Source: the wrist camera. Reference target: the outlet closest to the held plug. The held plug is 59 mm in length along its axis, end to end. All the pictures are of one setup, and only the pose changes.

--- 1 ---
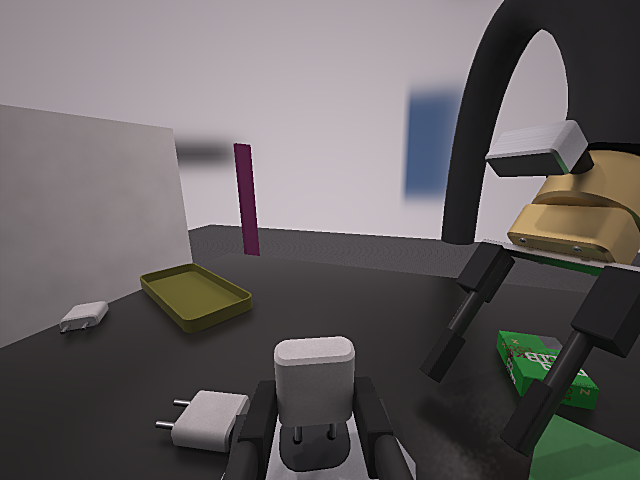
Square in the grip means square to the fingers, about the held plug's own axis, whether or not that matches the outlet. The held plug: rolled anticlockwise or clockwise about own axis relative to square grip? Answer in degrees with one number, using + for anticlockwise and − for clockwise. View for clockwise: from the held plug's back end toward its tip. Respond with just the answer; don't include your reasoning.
3
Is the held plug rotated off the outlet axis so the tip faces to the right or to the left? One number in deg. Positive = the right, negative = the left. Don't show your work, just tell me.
0
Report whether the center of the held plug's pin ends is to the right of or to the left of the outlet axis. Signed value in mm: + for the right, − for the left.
0.8
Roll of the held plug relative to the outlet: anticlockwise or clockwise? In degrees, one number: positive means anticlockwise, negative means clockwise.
-1

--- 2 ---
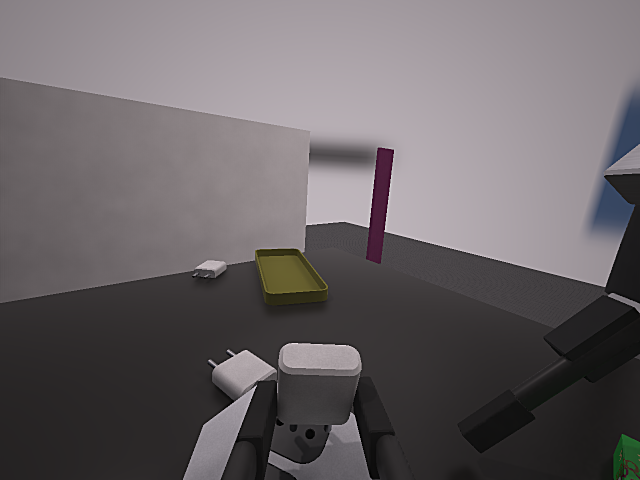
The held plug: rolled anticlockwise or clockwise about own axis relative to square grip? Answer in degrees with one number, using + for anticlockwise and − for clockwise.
0
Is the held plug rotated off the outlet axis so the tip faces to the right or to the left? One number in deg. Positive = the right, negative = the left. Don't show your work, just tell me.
-6
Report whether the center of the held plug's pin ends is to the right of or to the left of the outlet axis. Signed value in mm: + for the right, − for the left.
8.7
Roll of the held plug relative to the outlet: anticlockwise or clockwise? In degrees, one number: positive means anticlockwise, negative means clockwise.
25

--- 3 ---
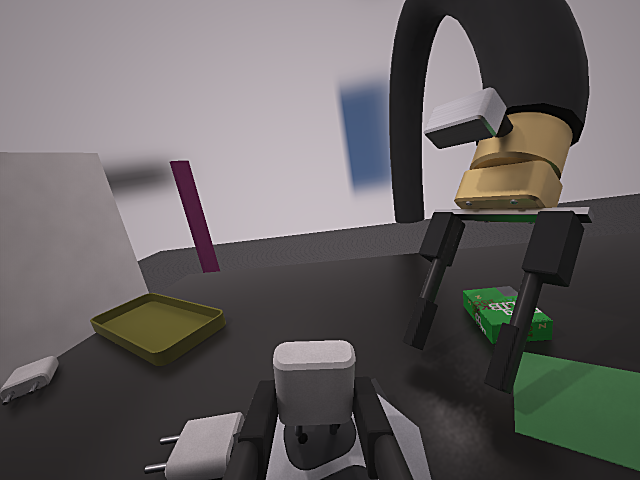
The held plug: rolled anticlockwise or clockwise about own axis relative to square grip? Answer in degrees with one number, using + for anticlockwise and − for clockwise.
0
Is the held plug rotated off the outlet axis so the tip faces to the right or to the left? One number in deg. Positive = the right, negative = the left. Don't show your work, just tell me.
-6
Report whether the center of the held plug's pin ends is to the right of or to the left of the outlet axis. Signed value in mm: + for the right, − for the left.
-1.9
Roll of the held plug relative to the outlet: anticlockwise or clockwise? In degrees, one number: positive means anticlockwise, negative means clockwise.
-16

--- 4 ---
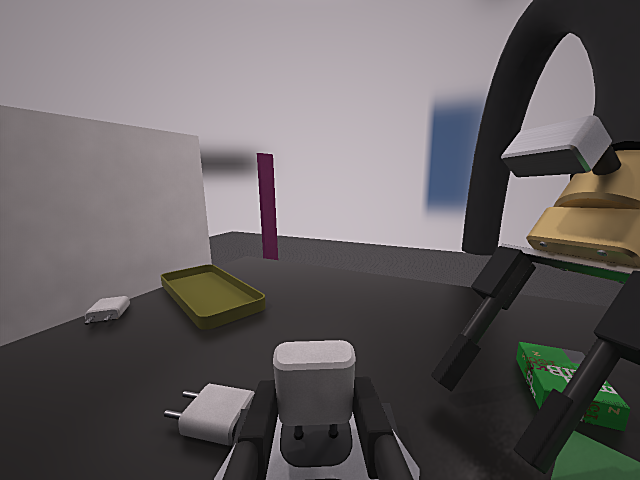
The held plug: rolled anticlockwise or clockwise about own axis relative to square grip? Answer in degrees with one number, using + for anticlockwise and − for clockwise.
0
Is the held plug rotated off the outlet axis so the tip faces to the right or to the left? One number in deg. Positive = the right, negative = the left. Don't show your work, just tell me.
0
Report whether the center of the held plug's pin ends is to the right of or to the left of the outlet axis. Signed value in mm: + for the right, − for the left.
0.0
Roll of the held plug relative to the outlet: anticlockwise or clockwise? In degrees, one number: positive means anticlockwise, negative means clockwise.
0

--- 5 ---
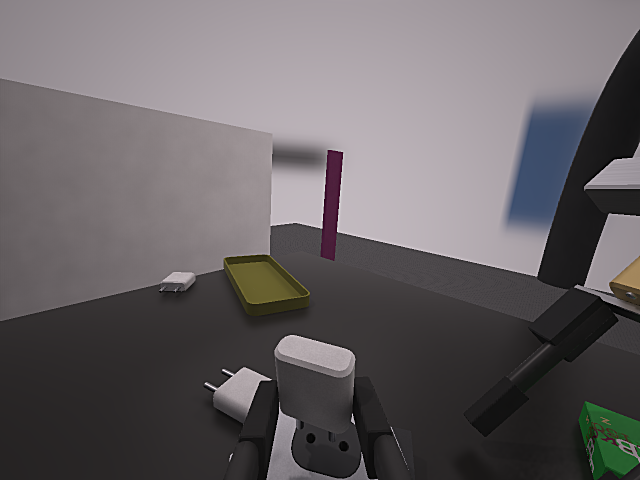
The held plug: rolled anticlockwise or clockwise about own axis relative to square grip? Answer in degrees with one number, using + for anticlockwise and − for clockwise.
-23
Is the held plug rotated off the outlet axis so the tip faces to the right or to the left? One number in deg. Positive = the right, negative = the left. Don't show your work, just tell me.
2
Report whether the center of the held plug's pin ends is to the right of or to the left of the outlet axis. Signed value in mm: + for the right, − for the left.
-6.4
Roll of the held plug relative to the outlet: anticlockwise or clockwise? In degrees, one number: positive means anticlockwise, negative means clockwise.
-8

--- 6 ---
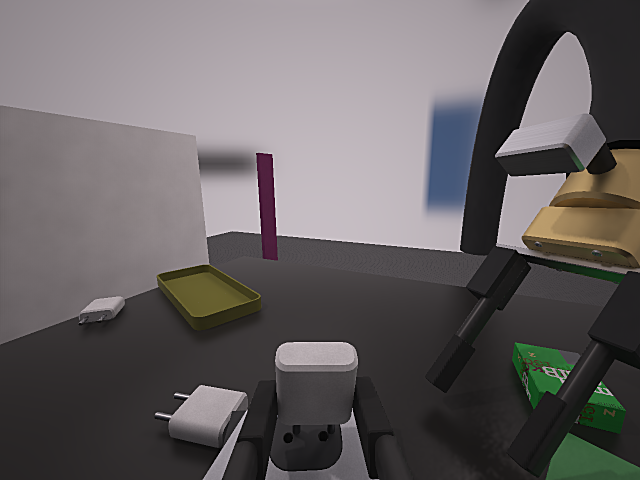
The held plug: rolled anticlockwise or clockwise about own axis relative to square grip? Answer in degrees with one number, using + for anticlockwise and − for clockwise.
0
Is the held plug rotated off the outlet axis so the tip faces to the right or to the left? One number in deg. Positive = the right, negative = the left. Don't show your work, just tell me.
-2
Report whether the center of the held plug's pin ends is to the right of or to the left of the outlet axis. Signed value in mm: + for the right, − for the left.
4.5
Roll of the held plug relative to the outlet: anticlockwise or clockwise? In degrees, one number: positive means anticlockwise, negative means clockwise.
0

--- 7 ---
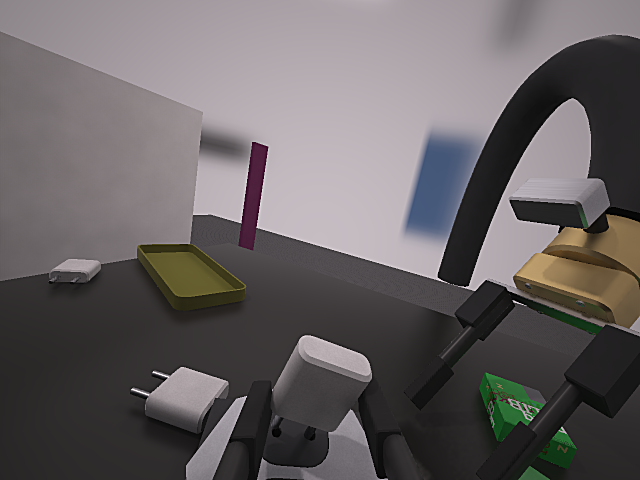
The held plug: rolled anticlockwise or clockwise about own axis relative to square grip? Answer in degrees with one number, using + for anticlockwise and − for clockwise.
-3
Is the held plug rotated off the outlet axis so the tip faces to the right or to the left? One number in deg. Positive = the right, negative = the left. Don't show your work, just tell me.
-12
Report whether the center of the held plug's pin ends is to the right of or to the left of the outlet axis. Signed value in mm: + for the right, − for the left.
-1.9
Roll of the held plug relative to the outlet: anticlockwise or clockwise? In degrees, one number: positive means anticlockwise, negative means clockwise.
-3

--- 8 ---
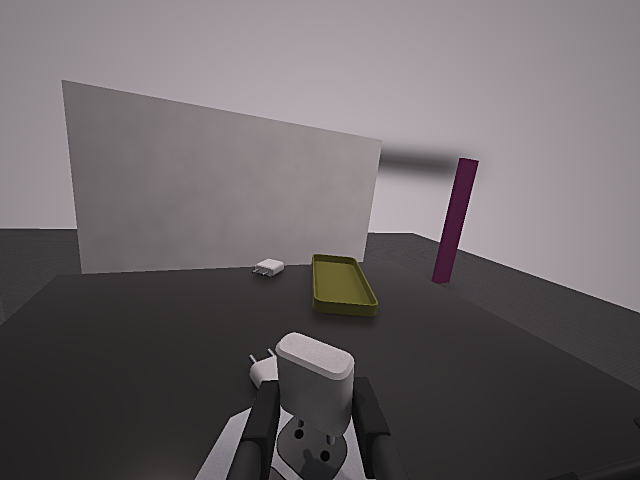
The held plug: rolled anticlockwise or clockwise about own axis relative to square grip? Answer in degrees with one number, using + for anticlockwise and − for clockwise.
-31
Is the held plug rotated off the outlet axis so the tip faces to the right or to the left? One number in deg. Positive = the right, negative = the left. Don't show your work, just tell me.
0
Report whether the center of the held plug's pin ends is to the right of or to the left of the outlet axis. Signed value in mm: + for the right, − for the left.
2.1
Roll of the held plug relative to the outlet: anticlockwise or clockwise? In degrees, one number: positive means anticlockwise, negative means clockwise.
9
